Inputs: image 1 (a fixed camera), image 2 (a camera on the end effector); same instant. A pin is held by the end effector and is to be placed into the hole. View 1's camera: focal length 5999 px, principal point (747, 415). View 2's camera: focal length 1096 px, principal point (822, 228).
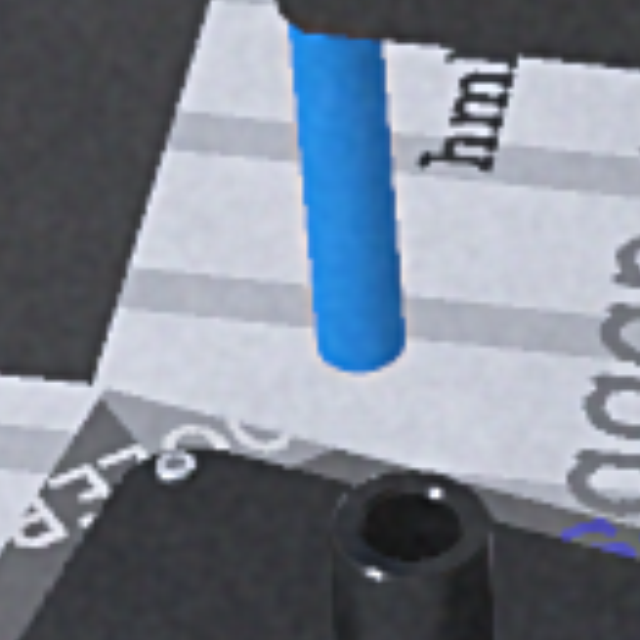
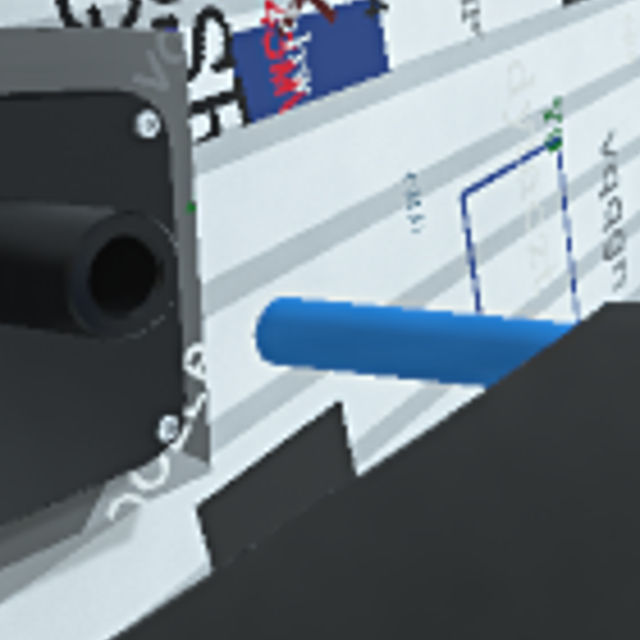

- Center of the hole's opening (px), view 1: (411, 522)
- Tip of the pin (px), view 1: (361, 346)
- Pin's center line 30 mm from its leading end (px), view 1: (340, 91)
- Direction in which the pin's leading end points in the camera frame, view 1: [0.02, 0.73, 0.69]
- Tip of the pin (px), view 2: (276, 330)
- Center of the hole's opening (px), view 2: (127, 276)
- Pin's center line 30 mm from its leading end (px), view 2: (507, 353)
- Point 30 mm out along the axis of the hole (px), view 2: (351, 305)
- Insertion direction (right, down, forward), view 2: [-0.96, -0.09, 0.27]
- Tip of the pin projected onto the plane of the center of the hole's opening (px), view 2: (184, 317)
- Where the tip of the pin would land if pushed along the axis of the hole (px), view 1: (364, 456)
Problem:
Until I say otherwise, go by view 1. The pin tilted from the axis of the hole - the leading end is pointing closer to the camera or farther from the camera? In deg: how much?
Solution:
0°
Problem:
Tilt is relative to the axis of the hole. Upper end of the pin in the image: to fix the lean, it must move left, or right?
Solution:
right
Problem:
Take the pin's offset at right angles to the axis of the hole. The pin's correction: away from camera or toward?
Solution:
Toward the camera.
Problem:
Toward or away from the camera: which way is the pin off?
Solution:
Away from the camera
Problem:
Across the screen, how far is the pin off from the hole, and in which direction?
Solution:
4.2 mm to the left
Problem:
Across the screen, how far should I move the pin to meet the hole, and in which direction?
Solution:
4.2 mm to the right
